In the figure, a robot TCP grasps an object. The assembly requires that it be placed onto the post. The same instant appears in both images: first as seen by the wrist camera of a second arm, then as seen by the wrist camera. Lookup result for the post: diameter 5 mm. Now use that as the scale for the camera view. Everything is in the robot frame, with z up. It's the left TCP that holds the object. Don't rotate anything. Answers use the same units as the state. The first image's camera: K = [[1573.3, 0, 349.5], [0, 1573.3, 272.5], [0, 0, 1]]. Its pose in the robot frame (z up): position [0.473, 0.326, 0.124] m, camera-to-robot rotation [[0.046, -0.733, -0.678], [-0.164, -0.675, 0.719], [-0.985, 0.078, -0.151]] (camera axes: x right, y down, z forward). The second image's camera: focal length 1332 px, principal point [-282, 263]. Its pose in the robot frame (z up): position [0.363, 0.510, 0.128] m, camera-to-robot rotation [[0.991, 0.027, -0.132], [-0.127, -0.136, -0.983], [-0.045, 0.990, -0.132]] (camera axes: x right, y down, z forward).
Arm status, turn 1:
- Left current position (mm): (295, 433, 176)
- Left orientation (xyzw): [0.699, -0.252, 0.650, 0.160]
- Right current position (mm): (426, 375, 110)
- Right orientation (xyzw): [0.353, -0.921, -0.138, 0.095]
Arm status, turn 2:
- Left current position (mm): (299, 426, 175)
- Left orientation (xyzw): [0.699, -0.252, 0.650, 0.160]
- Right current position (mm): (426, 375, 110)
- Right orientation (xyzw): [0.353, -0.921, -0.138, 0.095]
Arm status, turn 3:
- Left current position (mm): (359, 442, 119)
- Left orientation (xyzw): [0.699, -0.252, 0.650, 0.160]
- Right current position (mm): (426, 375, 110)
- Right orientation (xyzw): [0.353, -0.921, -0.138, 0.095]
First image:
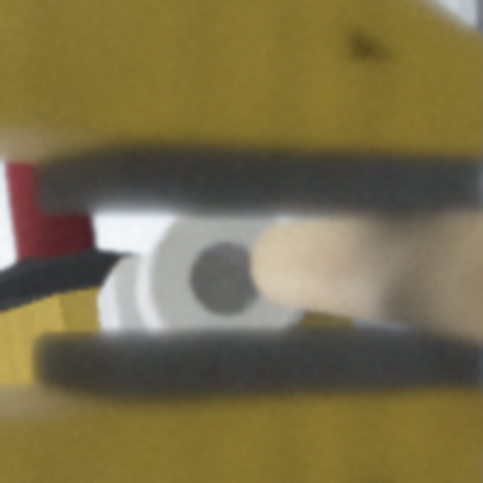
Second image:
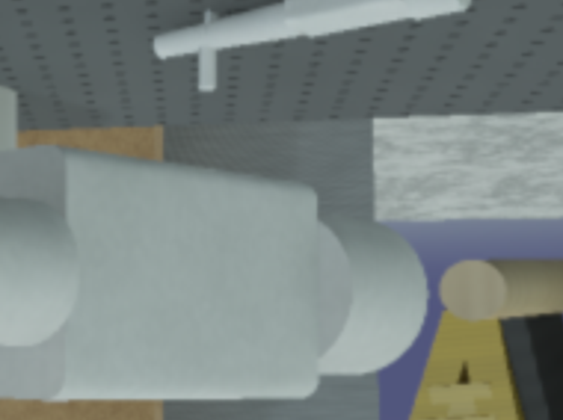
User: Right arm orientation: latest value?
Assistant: [0.353, -0.921, -0.138, 0.095]
